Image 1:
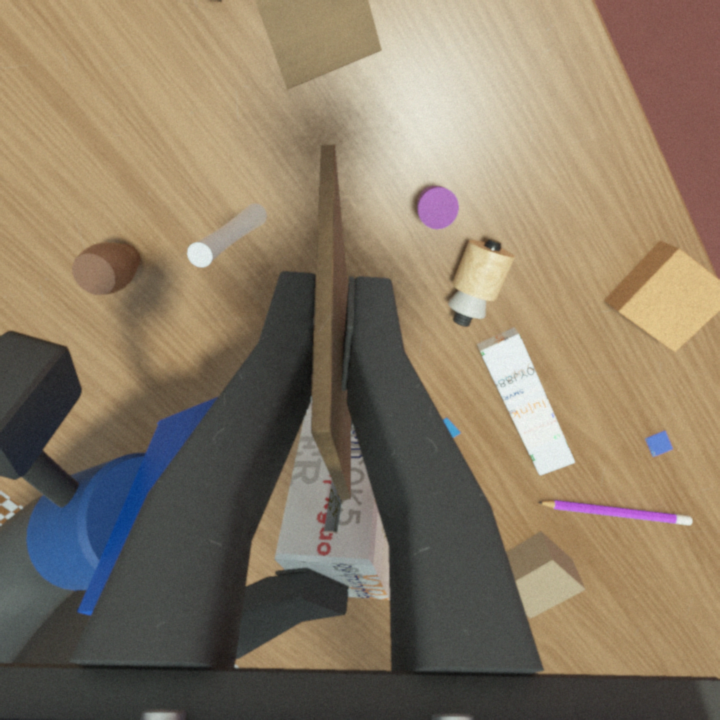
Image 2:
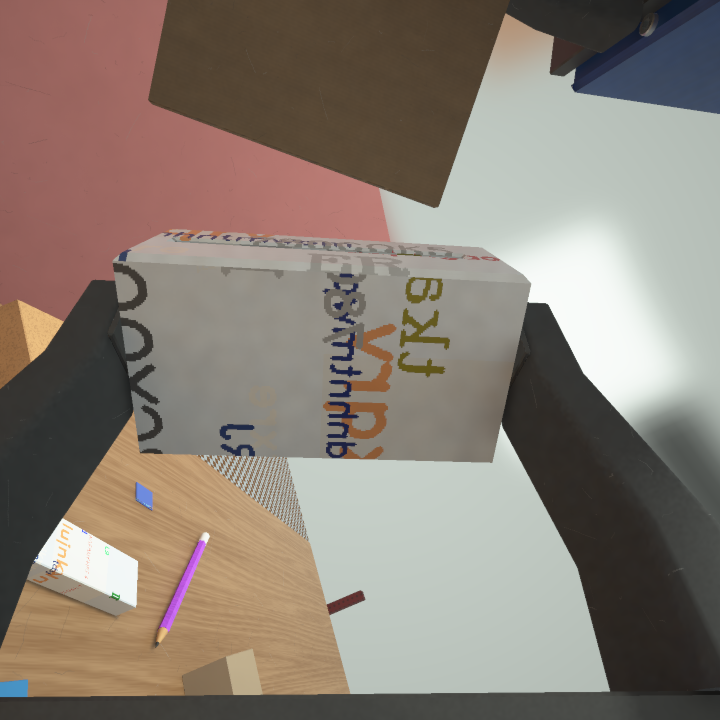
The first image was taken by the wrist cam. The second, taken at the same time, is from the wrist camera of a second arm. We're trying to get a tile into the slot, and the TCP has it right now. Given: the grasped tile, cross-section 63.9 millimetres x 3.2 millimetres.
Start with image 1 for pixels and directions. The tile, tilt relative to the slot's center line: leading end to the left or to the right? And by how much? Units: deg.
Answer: 3° left
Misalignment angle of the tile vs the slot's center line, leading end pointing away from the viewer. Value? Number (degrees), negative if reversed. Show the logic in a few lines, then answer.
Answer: If it were straight, the tile would be seen about 36° from end-on
It's seen about 19° from end-on
Its rear end leans 36 - 19 = 17° toward the viewer, so its leading end points away from the viewer
So: 17
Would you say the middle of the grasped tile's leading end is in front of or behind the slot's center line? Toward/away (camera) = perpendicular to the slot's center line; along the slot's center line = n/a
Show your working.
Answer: Image 1: leading end at [346, 403], slot at [343, 441]
Image 2: leading end at [303, 159], slot at [322, 247]
Let g be the gap along the axis, d the offset away from image 1's camera, and s the offset to the right in image 1
s ≈ 5.6 mm
In image 1 it looks 11.6 mm out along the axis: 0.53 g + 0.85 d - 0.03 s = 11.6
In image 2 it looks 18.5 mm out along the axis: 0.98 g - 0.07 d + 0.17 s = 18.5
Solving: g = 18.1 mm, d = 2.6 mm
So: Behind
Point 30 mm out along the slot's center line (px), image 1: [325, 394]
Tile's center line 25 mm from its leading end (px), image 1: [341, 375]
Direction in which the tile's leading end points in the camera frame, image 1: [0.03, 0.41, 0.91]
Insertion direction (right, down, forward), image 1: [0.16, 0.63, 0.76]
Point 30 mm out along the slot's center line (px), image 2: [327, 96]
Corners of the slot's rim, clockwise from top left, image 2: [169, 240], [176, 237], [461, 254], [466, 258]
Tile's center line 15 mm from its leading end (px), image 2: [323, 86]
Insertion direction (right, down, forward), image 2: [-0.07, 0.91, 0.40]
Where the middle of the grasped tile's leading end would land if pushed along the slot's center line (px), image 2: [302, 243]
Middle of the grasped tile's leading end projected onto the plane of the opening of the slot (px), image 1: [355, 430]
